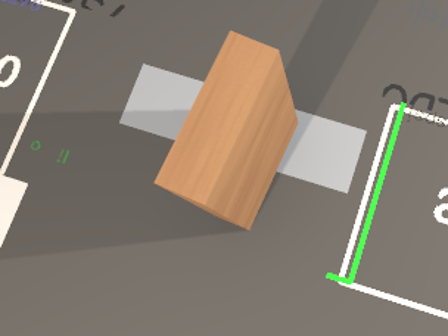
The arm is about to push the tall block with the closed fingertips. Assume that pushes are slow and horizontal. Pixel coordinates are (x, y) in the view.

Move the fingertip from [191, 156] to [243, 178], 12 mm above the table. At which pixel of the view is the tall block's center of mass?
[241, 146]

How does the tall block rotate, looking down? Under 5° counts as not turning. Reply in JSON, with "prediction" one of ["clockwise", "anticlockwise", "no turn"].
{"prediction": "anticlockwise"}
